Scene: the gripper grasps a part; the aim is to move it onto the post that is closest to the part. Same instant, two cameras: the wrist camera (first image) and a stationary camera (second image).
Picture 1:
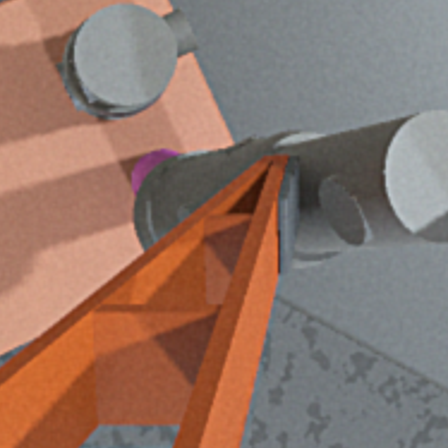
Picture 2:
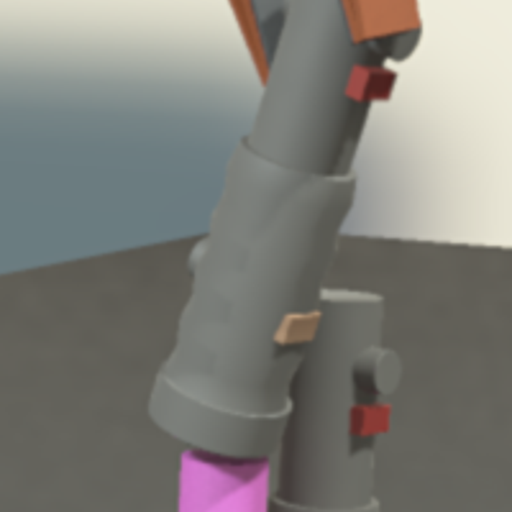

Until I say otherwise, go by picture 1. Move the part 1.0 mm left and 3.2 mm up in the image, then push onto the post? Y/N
No. Swing the part's rear end 16.5° left and 7.3° down in the image, pivoting on its leading end. Then make that move, and guide it straight on.
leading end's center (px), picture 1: (192, 215)
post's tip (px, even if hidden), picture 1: (184, 196)
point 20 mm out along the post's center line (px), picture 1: (193, 203)
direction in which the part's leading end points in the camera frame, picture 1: [-0.50, 0.13, 0.85]
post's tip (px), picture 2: (225, 456)
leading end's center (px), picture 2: (213, 426)
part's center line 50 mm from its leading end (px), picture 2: (296, 165)
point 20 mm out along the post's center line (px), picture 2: (231, 346)
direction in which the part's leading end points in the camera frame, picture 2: [-0.29, 0.91, 0.29]
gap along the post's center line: 5.7 mm
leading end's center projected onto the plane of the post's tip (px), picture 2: (211, 458)
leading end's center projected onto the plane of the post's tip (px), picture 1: (189, 212)
